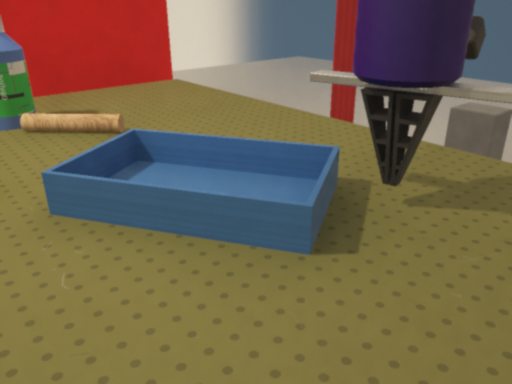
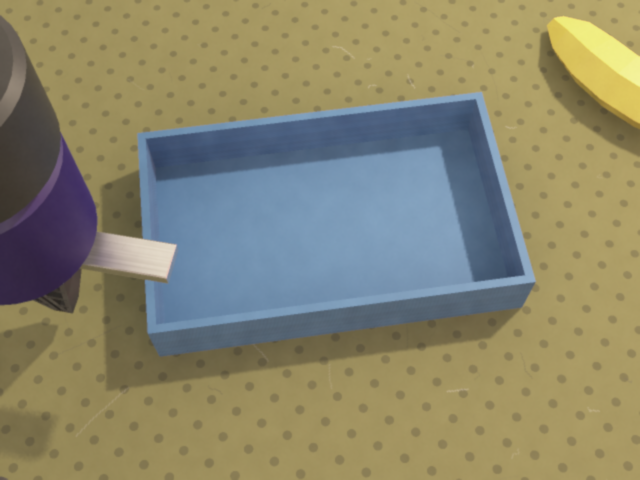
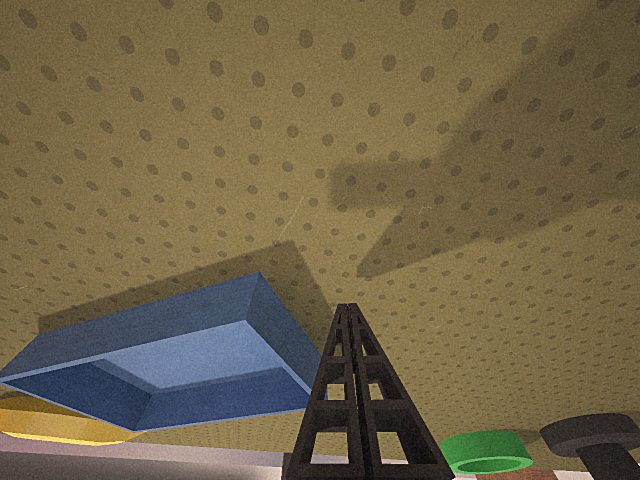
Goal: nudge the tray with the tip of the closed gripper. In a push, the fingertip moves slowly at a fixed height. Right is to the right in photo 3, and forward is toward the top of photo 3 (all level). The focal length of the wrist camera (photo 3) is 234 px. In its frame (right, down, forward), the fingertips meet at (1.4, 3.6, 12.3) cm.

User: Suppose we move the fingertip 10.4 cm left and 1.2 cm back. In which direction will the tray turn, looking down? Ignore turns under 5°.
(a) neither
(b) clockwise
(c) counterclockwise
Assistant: c

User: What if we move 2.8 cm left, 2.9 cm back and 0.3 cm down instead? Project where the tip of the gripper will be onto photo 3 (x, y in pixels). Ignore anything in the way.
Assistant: (297, 333)

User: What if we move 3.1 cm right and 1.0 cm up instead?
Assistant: (412, 326)

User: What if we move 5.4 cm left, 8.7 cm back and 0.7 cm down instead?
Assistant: (268, 371)

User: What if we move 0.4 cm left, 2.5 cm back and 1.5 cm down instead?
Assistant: (335, 313)
